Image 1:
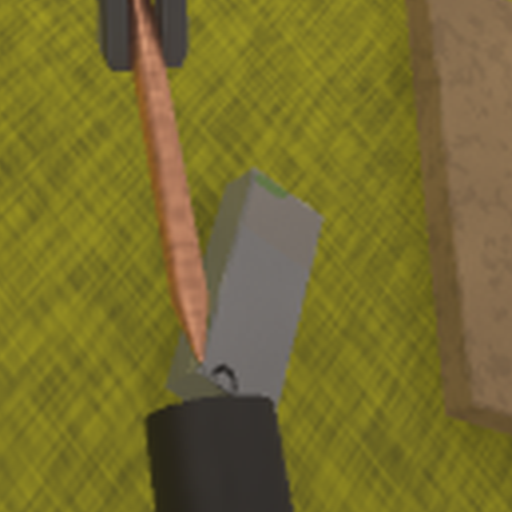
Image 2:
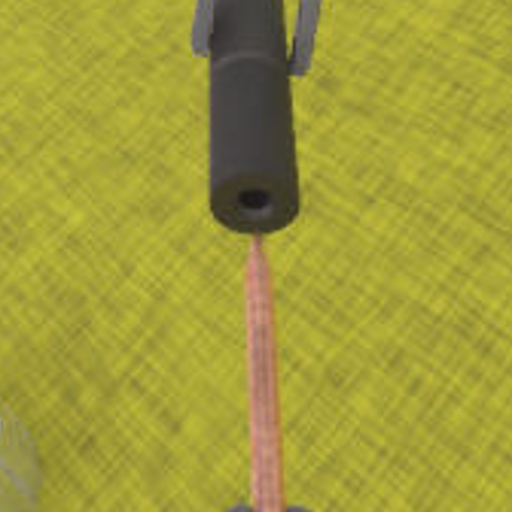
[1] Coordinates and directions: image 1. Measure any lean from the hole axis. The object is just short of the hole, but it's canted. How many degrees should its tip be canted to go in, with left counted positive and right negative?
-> +2°

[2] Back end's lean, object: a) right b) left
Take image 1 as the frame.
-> b

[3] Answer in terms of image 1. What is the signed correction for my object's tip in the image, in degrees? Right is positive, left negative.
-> -2°

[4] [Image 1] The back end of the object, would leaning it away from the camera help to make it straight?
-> No

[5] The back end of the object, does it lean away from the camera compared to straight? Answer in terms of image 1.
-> Yes

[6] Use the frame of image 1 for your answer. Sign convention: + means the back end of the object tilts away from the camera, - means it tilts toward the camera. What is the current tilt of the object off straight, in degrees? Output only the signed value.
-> +7
